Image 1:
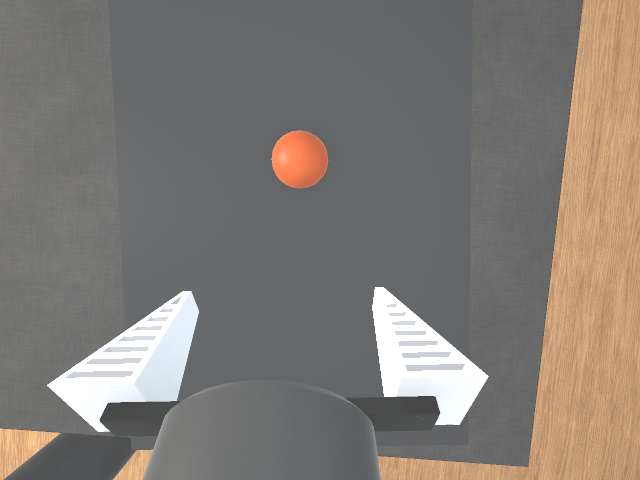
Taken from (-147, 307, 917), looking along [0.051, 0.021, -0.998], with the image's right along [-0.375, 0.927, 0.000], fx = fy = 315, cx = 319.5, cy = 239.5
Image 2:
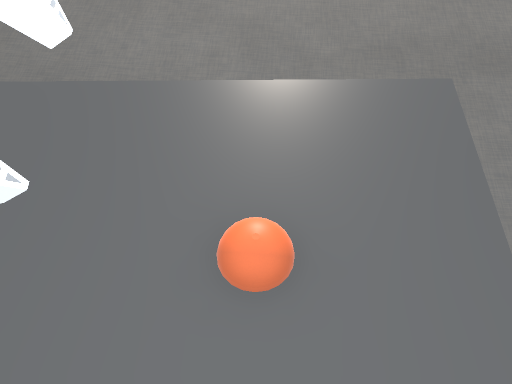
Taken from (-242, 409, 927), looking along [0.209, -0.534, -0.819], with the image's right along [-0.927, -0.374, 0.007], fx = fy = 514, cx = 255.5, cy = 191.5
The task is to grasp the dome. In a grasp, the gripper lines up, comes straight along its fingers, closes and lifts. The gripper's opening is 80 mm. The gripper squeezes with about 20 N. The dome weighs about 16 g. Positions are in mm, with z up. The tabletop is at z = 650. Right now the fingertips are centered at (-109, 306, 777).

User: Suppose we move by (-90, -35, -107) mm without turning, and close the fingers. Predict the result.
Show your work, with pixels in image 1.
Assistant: Open fingertips: (249, 142) and (353, 140)
Their height above the table: 20 mm
Way in: clear.
The fingers overlap it by 8 mm from their tips.
They meet a corner or a slope.
That's too steep for friction to hold.
Answer: It slips out of the fingers as they lift.
